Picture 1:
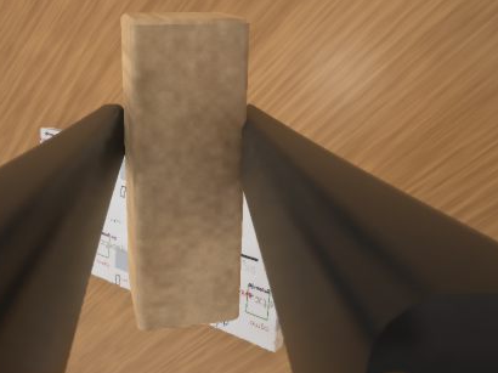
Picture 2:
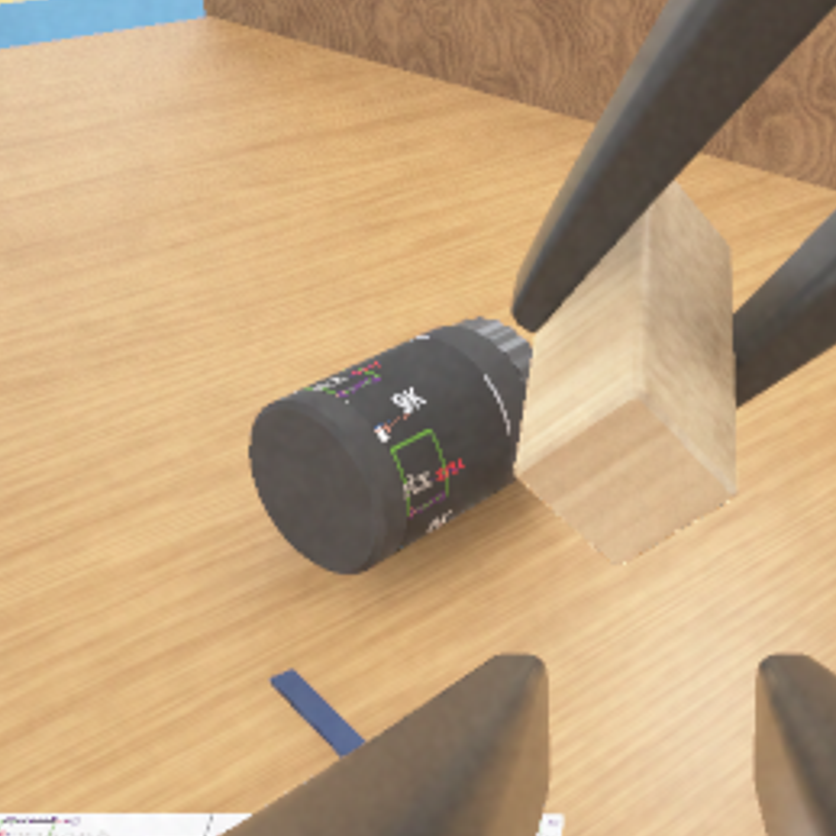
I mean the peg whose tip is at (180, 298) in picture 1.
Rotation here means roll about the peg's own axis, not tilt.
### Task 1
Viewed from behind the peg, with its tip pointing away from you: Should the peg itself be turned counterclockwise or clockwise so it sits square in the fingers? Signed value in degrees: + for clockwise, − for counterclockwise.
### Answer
+11

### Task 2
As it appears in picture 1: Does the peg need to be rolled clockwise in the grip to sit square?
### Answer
yes

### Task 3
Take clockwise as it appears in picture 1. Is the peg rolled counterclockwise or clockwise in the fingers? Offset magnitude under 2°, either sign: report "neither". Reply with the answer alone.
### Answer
counterclockwise

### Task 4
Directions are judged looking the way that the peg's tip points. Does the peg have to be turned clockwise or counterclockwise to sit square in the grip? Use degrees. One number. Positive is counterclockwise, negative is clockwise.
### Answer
-11
